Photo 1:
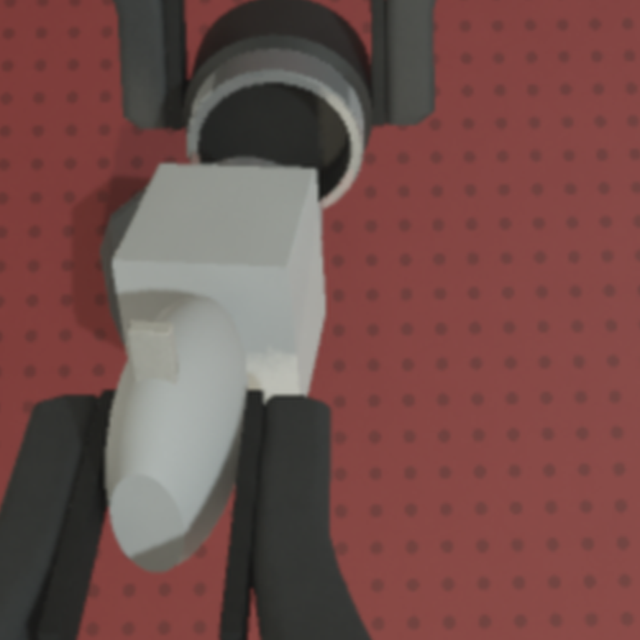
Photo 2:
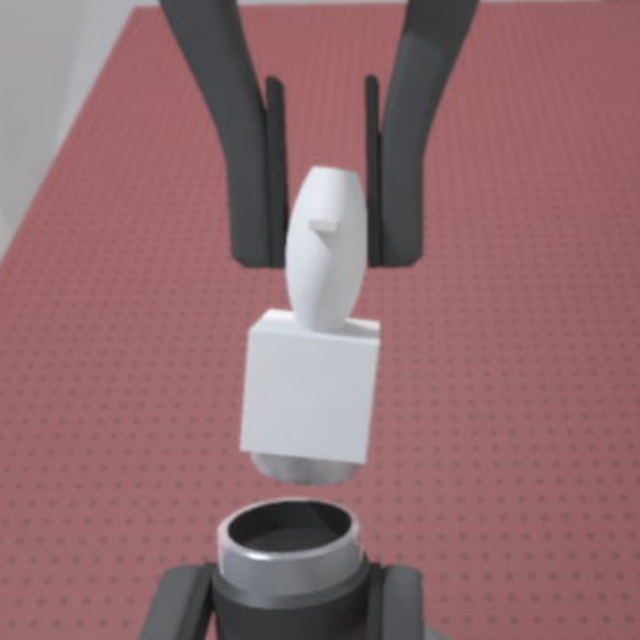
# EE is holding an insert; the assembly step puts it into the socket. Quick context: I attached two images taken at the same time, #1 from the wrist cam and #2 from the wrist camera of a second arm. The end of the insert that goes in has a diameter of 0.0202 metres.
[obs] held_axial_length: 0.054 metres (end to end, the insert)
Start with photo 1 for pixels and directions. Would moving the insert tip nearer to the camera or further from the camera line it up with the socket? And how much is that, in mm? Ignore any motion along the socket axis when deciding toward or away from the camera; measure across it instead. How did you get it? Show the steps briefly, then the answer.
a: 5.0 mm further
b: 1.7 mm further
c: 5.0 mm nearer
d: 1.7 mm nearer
Photo 1: tip at (252,214), socket at (274,149)
Photo 2: tip at (306,465), socket at (290,524)
Let g be the gap along the axis, d the offset away from photo 1's camera, and s the offset to the right in photo 1
s ≈ -2.0 mm
In photo 1 it looks 9.4 mm out along the axis: 0.54 g + 0.84 d + 0.01 s = 9.4
In photo 2 it looks 10.5 mm out along the axis: 0.91 g + 0.39 d + 0.12 s = 10.5
Solving: g = 9.7 mm, d = 5.0 mm
Final answer: c
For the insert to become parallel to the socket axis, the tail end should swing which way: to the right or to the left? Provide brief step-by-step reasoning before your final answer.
Tip at (252,214)
50 mm back along its center line: (157,496)
If it were straight, that would be at (216,498)
The difference has a component of 59.1 px to the left
At about 9.64 px/mm, that's 59.1 / 9.64 = 6.1 mm
Its tail end leans asin(6.1 / 50) = 7° that way, so its tip points to the right
Final answer: right
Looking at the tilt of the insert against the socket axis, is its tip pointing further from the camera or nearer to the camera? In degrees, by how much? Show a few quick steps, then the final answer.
If it were straight, the insert would be seen about 36° from end-on
It's seen about 38° from end-on
Its tail end leans 38 - 36 = 2° further from the camera, so its tip points nearer to the camera
Final answer: nearer, 2 degrees
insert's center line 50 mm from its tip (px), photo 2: (333,192)
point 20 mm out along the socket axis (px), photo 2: (286,419)
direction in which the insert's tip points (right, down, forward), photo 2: [-0.12, 0.97, 0.22]
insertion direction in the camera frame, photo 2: [0.01, 0.98, 0.22]
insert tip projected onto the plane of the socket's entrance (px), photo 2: (308,513)
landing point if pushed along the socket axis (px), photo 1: (257,176)
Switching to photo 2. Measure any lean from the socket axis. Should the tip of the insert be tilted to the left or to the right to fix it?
The tip should be tilted to the right.
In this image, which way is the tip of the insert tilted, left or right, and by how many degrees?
Left, 7 degrees
